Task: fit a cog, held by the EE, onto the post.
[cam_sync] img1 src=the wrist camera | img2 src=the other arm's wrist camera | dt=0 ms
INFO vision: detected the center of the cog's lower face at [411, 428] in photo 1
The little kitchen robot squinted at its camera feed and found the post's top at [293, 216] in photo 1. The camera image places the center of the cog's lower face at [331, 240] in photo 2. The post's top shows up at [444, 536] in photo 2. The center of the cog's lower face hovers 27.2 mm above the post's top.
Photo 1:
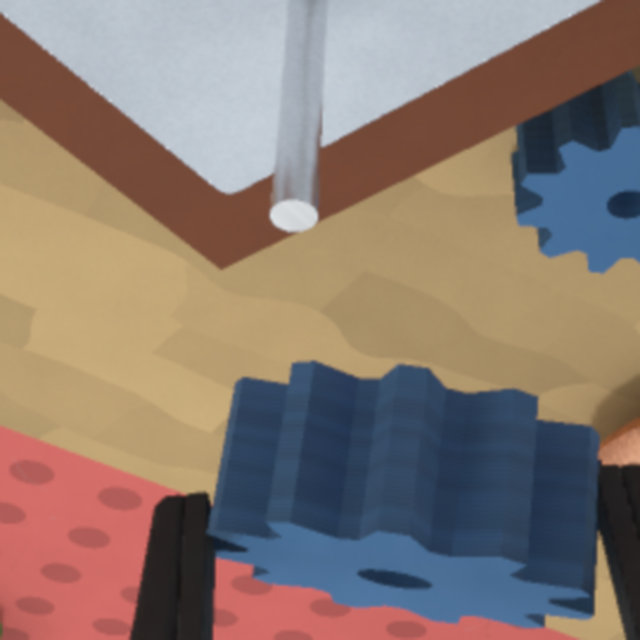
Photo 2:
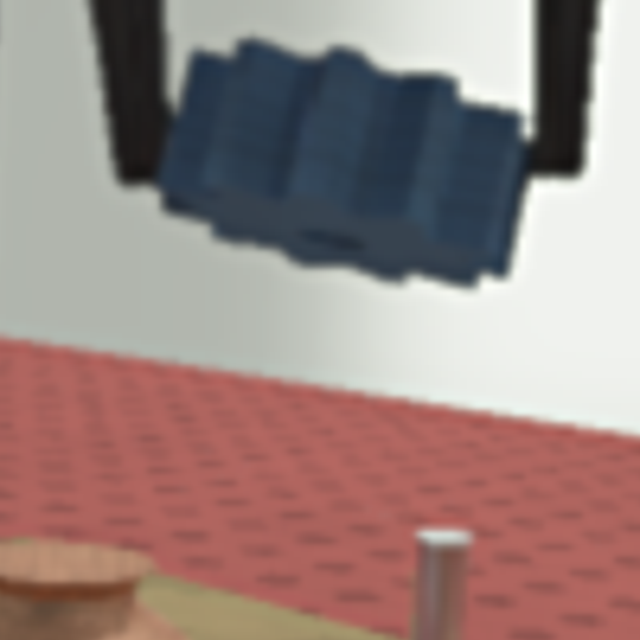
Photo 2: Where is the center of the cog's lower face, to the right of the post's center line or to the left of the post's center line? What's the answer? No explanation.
left
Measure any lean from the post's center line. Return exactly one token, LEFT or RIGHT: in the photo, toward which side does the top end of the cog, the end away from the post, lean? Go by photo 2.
RIGHT
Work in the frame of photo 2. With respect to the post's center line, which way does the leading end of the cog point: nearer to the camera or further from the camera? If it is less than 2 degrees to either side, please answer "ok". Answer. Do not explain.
nearer
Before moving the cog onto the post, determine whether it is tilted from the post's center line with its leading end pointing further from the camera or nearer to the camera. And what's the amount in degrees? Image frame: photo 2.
nearer, 15 degrees
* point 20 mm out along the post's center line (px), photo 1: [283, 370]
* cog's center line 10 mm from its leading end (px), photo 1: [399, 538]
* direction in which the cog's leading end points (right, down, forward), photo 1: [0.19, -0.86, 0.48]
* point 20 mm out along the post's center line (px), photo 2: [458, 325]
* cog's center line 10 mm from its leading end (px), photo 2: [354, 139]
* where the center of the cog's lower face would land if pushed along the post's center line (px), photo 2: [312, 527]
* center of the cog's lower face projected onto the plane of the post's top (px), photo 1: [409, 206]
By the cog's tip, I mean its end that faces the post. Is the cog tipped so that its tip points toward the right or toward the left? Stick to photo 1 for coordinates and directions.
Its tip points toward the right.
